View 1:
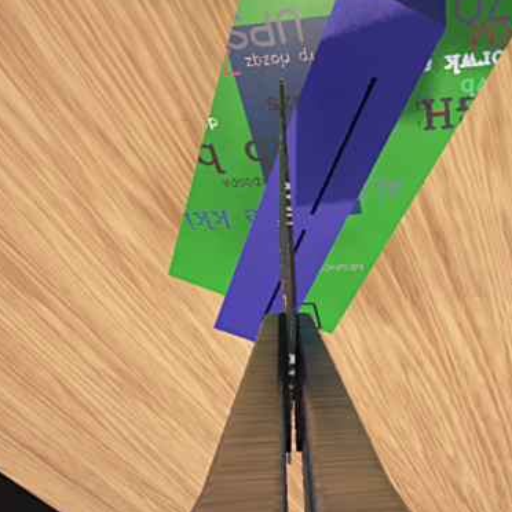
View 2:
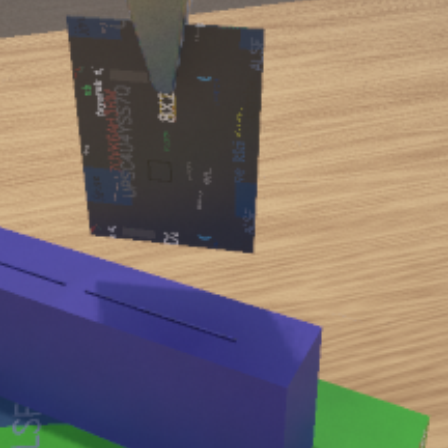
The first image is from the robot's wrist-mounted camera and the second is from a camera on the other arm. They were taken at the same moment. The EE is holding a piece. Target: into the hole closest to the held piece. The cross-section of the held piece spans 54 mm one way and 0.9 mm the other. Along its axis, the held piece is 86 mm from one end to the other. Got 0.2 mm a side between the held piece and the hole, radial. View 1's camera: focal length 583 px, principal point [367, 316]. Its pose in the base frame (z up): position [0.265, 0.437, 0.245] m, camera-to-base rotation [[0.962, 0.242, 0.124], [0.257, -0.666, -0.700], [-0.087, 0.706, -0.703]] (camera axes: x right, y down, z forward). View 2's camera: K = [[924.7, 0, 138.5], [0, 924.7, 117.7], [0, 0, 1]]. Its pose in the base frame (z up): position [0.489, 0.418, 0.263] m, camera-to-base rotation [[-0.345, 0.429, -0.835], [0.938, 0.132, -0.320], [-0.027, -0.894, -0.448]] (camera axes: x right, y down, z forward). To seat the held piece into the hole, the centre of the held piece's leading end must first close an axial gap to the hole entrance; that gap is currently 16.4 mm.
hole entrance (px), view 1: [340, 152]
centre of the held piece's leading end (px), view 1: [280, 167]
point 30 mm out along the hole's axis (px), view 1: [327, 205]
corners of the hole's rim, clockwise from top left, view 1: [371, 80], [375, 82], [314, 212], [311, 211]
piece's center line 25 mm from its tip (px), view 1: [282, 214]
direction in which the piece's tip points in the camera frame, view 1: [-0.13, -0.70, 0.70]
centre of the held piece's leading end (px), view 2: [170, 243]
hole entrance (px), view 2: [157, 314]
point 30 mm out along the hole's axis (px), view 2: [155, 236]
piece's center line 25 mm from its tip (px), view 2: [169, 187]
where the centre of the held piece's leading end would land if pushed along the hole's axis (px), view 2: [171, 284]
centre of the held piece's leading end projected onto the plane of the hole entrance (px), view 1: [290, 140]

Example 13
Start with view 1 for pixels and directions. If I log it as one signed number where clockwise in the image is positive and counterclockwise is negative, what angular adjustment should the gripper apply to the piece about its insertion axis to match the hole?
18°

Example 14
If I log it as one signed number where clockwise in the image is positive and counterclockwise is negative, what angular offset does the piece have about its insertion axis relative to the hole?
-18°

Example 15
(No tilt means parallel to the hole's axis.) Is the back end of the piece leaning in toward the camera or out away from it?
toward
